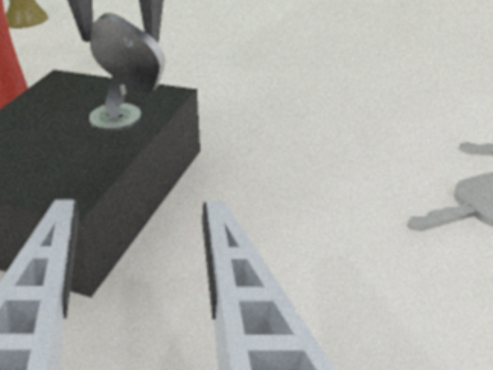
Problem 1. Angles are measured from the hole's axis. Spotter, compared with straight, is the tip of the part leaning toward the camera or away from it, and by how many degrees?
Away from the camera, 31.3°
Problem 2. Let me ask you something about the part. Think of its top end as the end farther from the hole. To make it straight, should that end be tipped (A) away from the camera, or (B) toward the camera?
A
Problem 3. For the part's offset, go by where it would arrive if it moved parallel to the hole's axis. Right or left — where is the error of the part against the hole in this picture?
Left
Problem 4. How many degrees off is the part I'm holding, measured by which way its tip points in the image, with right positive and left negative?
-10.8°
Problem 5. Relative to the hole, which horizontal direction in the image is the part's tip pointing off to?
Left
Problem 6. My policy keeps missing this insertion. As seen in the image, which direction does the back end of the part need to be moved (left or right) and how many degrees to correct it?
Left, 10.8 degrees
